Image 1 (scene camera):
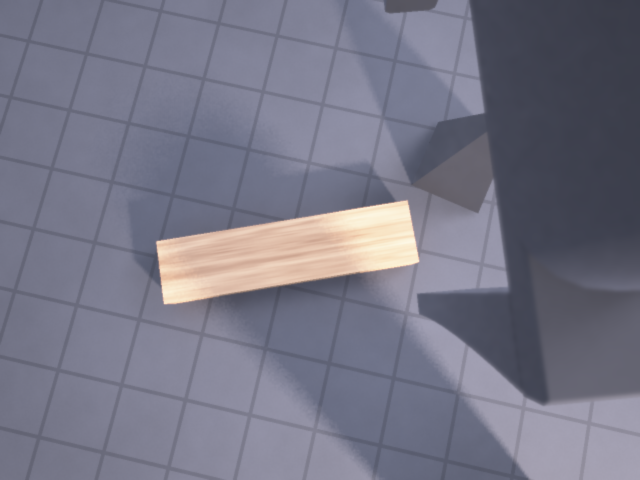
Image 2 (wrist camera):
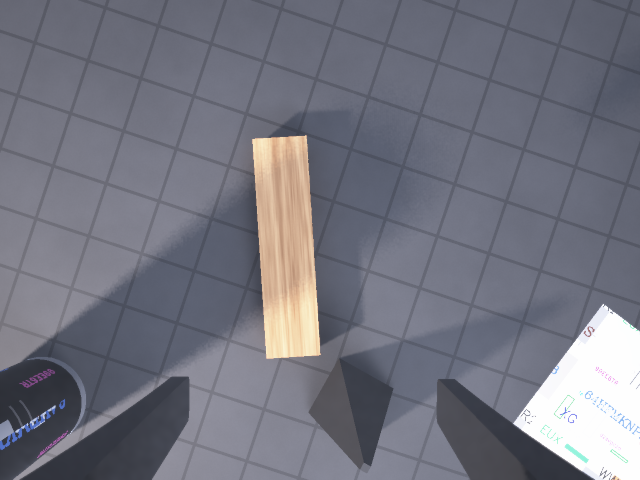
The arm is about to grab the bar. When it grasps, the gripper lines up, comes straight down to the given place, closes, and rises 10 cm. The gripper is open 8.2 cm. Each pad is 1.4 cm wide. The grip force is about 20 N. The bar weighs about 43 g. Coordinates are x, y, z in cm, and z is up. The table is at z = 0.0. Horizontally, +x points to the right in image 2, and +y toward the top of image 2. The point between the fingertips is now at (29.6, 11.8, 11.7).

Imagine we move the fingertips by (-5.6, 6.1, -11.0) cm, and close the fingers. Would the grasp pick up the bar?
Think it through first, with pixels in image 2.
Open fingertips: (150, 223) and (288, 225)
Their height above the table: 0.7 cm
Way in: a finger hits the bar at (295, 214).
Answer: No

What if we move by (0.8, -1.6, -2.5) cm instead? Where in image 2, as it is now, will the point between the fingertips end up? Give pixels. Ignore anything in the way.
(332, 414)

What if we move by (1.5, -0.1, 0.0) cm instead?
(359, 401)

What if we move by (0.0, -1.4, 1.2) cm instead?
(313, 460)

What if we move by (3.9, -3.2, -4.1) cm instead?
(404, 435)

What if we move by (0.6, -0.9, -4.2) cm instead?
(328, 381)

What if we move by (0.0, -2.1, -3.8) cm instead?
(313, 412)

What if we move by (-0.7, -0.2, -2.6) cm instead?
(295, 377)

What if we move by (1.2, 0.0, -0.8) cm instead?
(347, 389)
